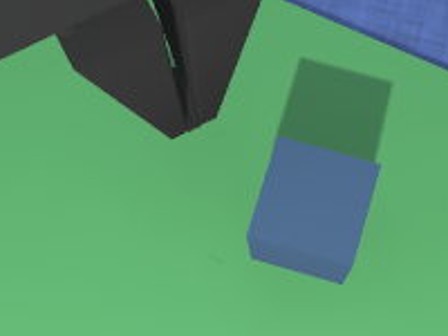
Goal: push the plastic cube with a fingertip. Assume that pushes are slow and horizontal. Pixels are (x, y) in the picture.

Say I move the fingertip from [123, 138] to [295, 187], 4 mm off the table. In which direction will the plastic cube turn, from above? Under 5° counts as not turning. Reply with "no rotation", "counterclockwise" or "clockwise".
clockwise
